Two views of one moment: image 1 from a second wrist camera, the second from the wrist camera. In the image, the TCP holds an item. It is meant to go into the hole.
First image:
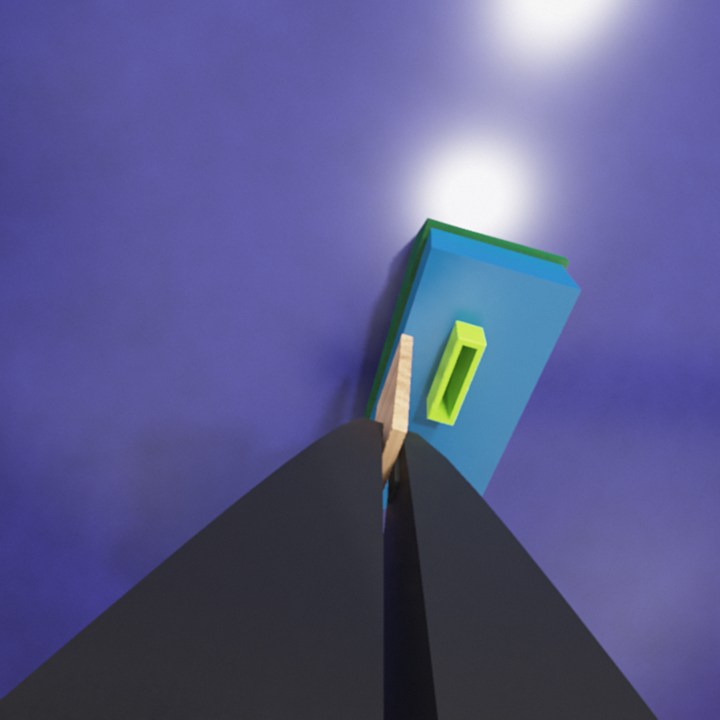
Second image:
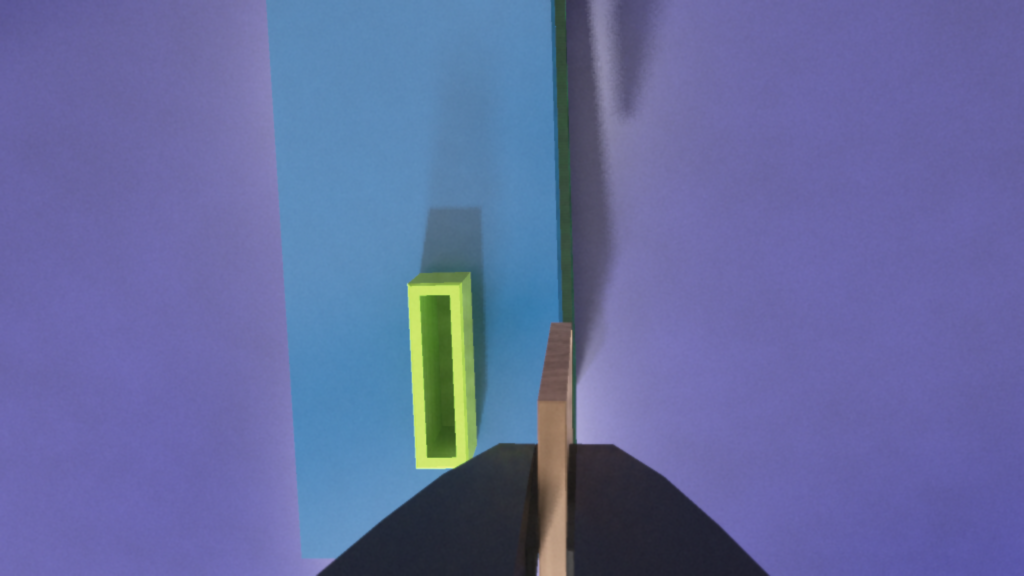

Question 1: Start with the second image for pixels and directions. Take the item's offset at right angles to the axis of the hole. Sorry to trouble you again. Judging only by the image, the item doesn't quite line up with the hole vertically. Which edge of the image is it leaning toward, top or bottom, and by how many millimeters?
Bottom, 1.8 mm
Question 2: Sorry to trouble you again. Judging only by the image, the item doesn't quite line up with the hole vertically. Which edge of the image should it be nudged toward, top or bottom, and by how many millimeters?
Top, 1.8 mm
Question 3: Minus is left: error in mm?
20.2 mm
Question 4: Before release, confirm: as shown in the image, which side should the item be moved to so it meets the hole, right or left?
Left
